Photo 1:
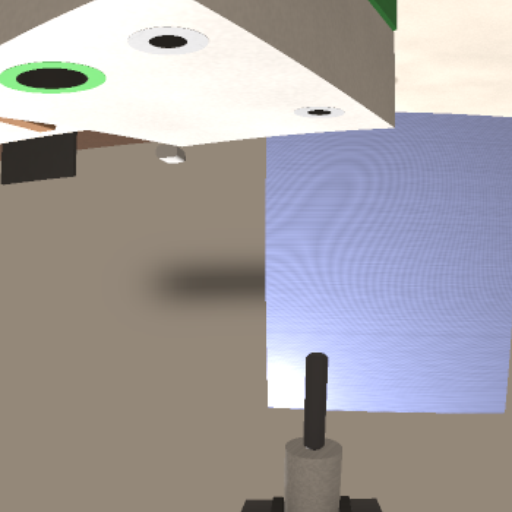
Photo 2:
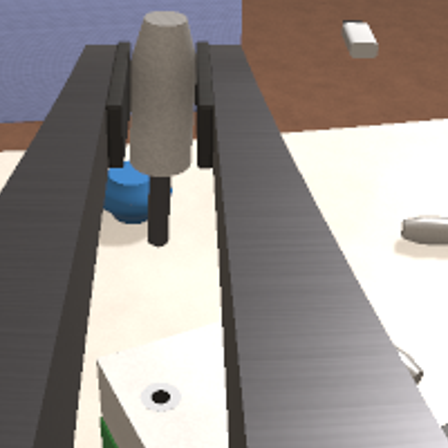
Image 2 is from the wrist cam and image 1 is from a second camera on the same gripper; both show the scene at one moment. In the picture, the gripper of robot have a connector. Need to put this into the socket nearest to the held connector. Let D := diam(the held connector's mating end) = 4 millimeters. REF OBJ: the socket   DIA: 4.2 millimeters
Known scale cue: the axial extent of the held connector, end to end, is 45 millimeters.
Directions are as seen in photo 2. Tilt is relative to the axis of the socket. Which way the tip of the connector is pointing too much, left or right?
It points too much to the left.
